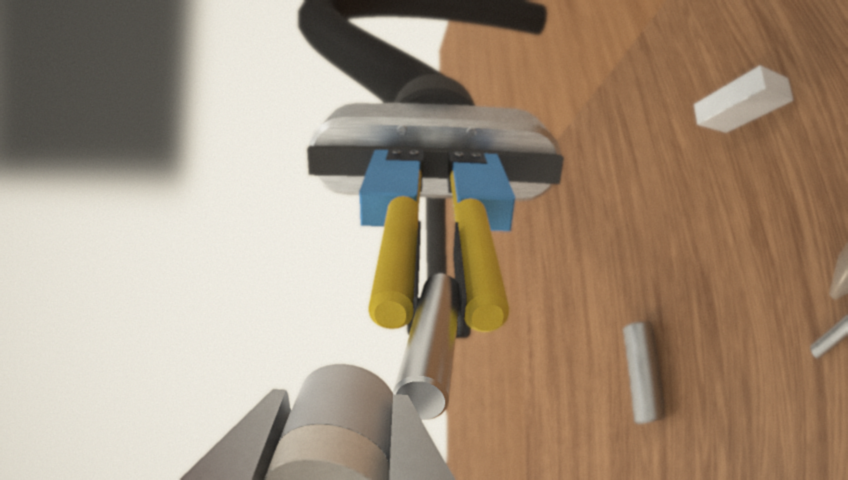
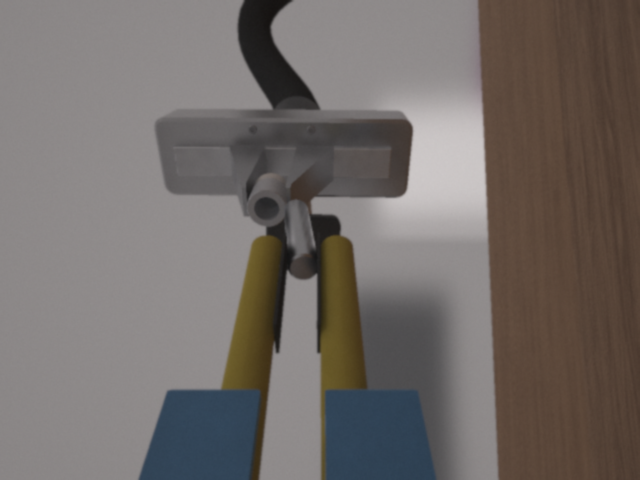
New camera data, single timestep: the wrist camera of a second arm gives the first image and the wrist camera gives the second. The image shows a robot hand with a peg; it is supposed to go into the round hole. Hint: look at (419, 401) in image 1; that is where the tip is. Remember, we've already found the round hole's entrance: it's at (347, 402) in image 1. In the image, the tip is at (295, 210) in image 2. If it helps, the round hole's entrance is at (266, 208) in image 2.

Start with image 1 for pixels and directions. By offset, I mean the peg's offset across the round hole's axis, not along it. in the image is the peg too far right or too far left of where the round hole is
too far right
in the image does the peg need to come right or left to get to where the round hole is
left
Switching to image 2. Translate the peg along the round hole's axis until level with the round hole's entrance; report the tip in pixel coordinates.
(296, 208)
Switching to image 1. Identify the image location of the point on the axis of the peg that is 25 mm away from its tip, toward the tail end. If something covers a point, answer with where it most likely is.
(432, 335)
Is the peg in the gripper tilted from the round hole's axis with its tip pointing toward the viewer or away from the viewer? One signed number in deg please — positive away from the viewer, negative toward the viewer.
0.9
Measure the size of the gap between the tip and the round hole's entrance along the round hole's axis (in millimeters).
1.6
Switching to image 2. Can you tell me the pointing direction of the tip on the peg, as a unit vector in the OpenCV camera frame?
[-0.10, -0.46, 0.88]
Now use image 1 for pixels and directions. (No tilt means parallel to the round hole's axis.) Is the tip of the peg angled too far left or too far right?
Too far left
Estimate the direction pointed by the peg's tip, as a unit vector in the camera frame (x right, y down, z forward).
[-0.11, 0.31, -0.94]
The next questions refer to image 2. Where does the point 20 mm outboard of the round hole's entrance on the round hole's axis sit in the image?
(261, 228)
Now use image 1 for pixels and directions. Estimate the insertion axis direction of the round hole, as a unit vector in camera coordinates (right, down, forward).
[-0.01, 0.31, -0.95]
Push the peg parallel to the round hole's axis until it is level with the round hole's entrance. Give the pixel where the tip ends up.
(419, 406)
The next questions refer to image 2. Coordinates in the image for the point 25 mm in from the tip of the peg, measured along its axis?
(299, 235)
